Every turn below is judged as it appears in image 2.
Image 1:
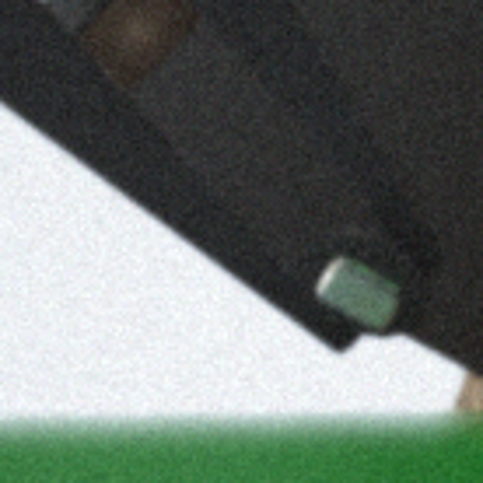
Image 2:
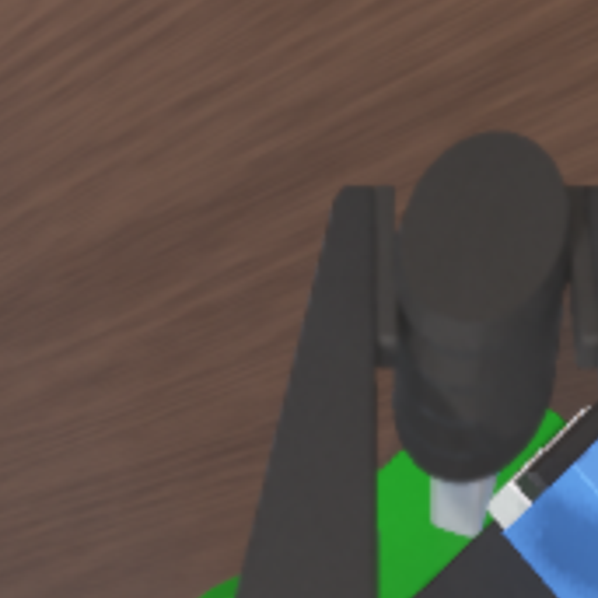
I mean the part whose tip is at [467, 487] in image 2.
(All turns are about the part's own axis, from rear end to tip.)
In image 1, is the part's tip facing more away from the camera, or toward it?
Toward

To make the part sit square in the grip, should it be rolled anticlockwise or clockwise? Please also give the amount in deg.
Anticlockwise, 19 degrees

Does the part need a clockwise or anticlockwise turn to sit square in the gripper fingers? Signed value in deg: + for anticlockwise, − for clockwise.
19
